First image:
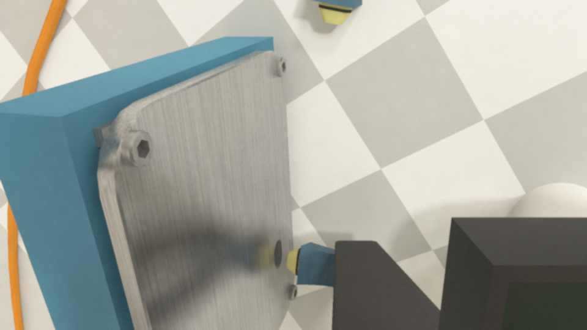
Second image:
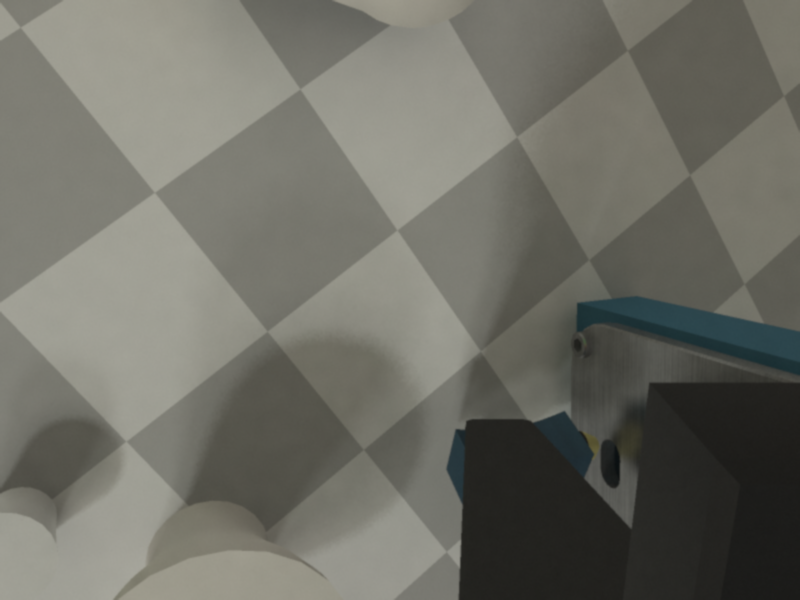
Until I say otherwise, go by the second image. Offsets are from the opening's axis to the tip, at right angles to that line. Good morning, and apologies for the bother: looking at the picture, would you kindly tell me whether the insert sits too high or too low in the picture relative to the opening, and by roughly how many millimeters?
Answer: Too high, by 4 mm

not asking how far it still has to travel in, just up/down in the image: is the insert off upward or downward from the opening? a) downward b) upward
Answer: b

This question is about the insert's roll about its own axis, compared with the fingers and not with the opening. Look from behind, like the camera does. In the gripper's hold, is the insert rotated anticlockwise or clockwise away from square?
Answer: It's rotated clockwise by 20 degrees.

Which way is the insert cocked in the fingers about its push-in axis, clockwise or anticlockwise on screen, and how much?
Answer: clockwise, 20°

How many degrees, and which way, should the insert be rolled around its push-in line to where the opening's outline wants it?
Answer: 28° counterclockwise.
